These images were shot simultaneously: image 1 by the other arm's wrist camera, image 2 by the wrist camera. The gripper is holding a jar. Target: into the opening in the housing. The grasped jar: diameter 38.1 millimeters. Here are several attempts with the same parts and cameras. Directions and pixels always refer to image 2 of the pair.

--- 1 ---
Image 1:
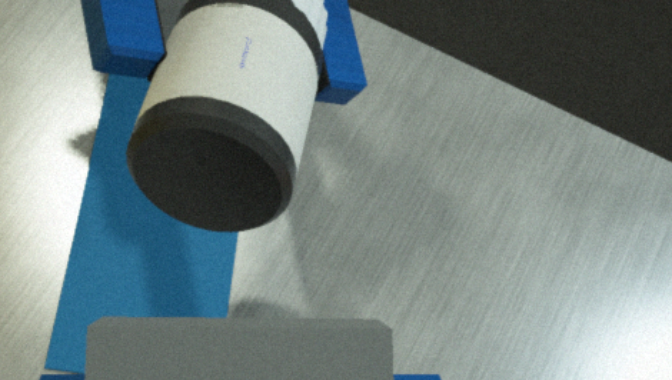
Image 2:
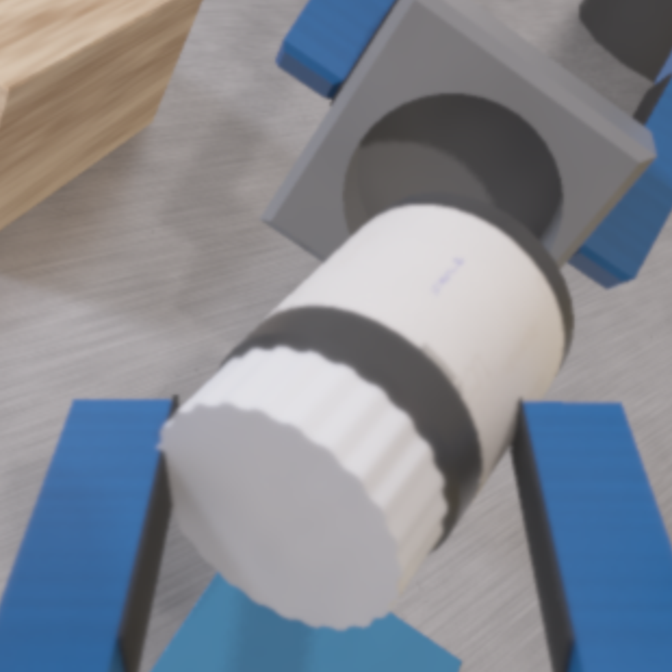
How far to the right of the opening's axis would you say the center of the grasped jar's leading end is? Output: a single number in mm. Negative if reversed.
+6.0
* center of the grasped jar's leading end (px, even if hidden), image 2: (464, 296)

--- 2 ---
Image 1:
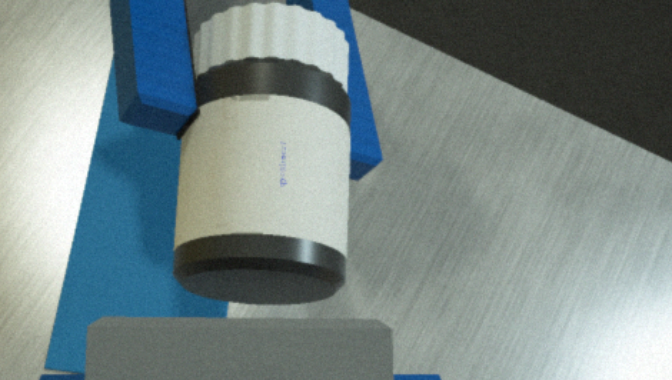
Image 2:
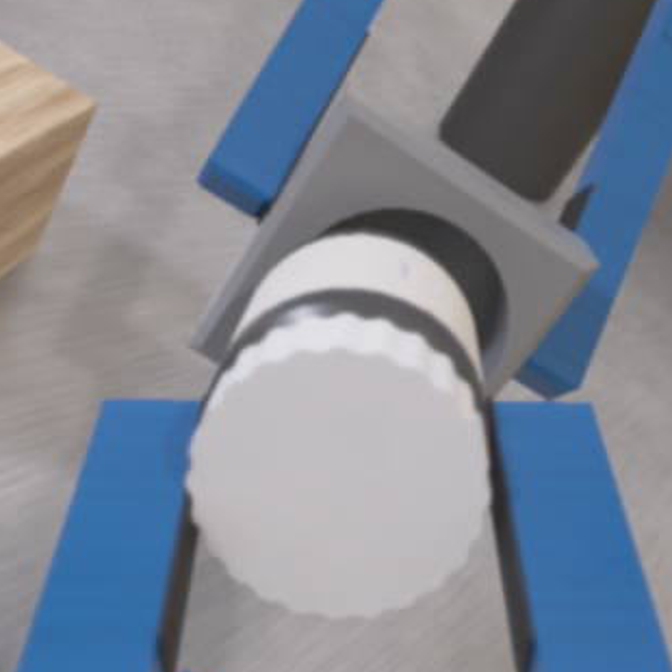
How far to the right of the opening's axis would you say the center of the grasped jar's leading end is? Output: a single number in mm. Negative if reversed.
-5.6
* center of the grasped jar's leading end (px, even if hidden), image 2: (360, 337)

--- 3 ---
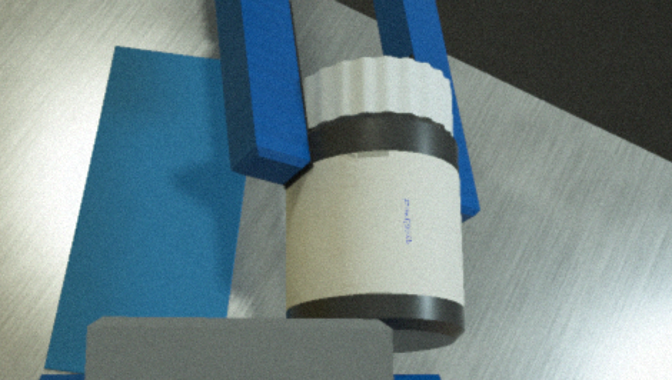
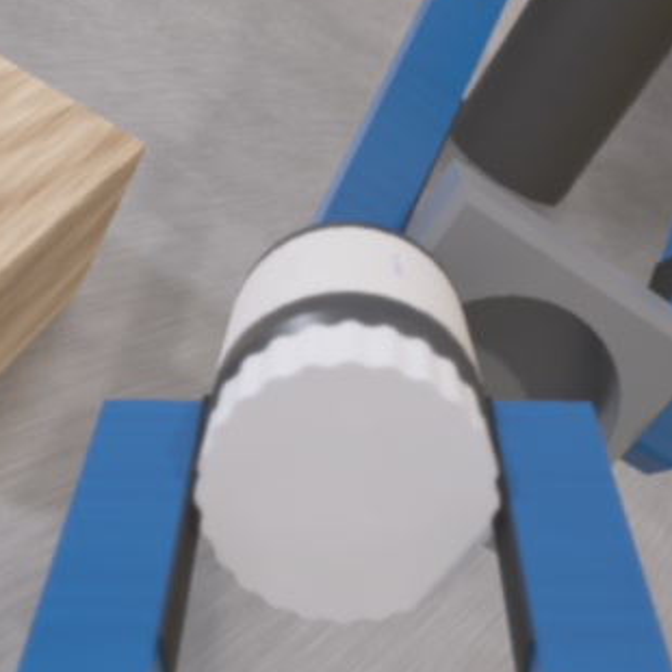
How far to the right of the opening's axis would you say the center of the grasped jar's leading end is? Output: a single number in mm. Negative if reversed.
-23.7
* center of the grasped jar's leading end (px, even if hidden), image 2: (347, 327)

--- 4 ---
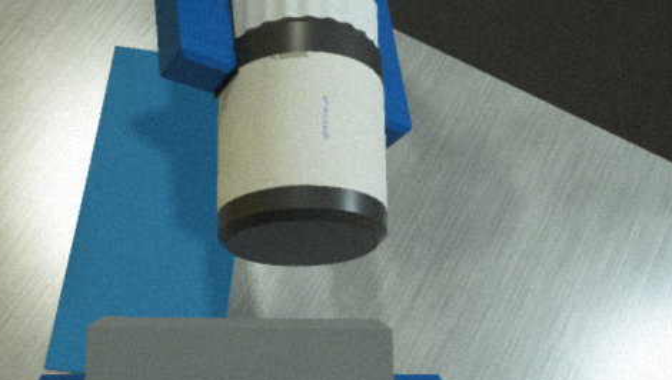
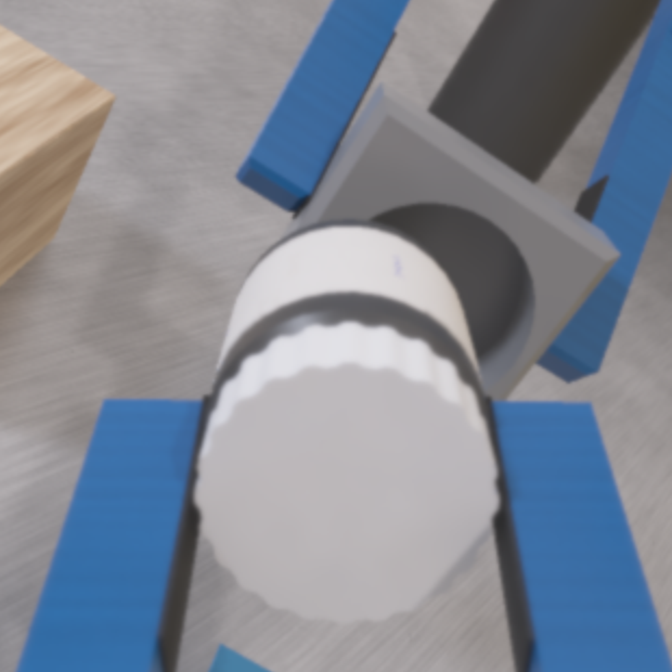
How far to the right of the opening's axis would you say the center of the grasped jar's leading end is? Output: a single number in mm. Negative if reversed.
-14.0
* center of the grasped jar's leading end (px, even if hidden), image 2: (347, 326)
